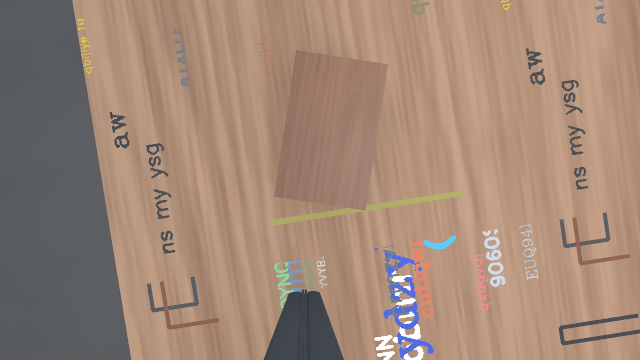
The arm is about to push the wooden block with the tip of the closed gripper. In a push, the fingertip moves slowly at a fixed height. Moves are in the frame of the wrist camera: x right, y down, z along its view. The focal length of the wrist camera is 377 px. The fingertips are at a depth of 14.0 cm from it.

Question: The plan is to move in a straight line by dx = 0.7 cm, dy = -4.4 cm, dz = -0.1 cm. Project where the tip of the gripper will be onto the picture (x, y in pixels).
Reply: [323, 181]

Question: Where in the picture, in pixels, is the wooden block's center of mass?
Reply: [329, 134]

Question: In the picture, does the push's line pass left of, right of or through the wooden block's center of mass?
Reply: Through it

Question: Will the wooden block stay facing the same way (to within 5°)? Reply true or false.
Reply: true

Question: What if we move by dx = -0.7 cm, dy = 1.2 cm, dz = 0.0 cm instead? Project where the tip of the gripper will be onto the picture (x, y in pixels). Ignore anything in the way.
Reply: [286, 331]

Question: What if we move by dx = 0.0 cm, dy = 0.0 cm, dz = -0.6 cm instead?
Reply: [304, 305]

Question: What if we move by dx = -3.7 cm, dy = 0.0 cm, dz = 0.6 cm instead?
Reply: [210, 295]

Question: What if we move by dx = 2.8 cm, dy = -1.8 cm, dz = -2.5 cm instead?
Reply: [392, 266]
